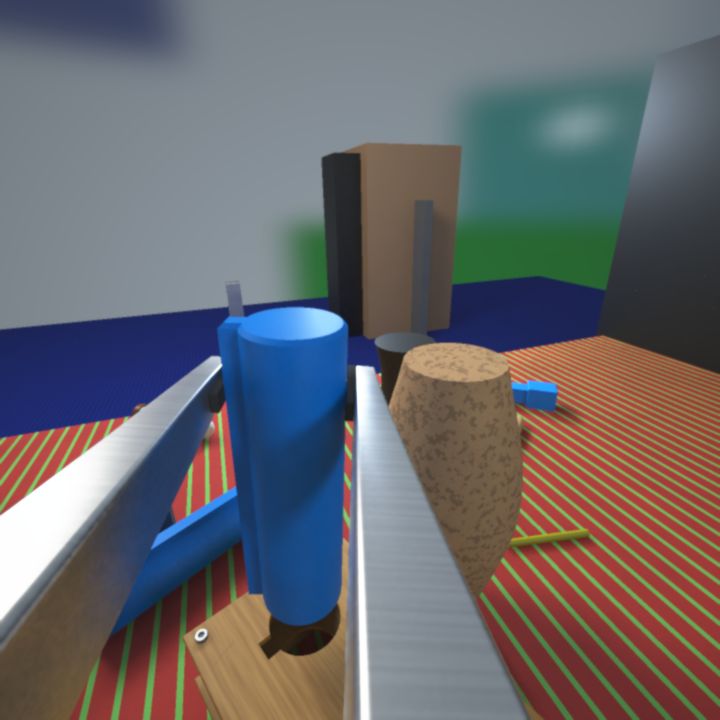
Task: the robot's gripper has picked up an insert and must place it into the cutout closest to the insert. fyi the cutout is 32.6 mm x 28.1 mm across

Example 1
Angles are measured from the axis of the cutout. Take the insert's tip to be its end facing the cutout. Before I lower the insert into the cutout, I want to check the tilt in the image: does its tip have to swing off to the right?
Yes
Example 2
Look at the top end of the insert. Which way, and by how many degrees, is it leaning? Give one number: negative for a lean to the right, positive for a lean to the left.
-3°
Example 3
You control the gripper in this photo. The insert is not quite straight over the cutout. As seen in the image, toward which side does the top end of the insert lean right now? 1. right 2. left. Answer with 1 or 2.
1
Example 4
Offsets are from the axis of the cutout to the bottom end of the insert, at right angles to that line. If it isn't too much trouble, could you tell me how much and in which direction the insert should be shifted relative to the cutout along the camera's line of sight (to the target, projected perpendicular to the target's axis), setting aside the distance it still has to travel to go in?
5.6 mm away from the camera
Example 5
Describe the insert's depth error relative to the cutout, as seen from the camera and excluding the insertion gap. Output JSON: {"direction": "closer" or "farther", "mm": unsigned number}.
{"direction": "closer", "mm": 5.6}
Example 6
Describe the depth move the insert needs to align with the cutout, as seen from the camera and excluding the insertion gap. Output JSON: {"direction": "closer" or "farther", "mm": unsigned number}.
{"direction": "farther", "mm": 5.6}
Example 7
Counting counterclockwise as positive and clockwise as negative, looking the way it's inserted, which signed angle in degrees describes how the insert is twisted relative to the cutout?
-42°
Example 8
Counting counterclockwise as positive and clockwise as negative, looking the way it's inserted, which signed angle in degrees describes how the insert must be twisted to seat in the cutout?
42°
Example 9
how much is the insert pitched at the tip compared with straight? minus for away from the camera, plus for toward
-3°
